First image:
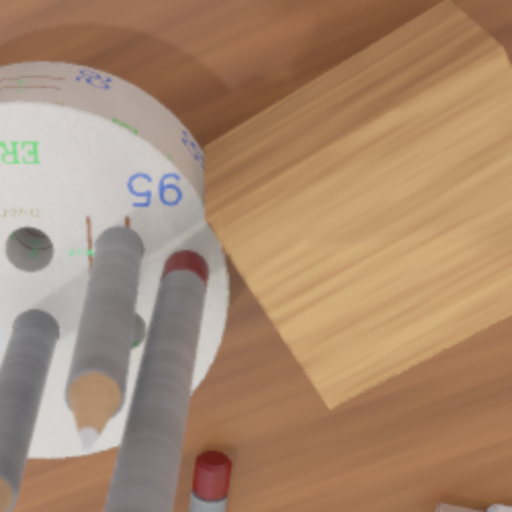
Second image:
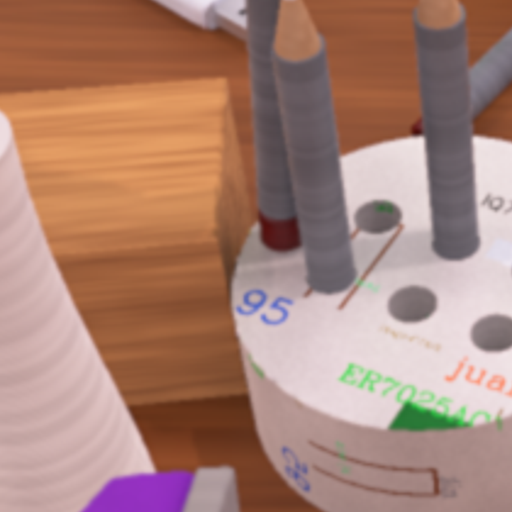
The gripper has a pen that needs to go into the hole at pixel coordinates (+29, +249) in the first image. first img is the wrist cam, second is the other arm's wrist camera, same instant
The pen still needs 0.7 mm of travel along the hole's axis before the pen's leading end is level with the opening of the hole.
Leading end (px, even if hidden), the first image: x=186, y=268
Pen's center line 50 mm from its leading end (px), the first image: x=154, y=429
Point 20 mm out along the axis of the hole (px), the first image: x=11, y=298
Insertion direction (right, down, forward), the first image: [0.01, -0.46, 0.89]
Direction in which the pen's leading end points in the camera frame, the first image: [0.09, -0.49, 0.87]
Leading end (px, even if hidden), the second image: x=283, y=239
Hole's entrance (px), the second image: x=412, y=304
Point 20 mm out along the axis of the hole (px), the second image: x=403, y=220
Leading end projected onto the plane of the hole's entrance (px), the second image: x=284, y=242
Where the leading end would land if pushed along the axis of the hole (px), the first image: x=186, y=267
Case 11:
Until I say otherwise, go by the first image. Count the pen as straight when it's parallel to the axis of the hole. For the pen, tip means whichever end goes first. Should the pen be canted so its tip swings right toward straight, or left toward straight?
Left
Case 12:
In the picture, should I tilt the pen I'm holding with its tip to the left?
Yes
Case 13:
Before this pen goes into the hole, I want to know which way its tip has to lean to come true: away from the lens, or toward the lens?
Away from the lens
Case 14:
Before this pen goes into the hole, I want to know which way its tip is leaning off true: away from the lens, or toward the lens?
Toward the lens
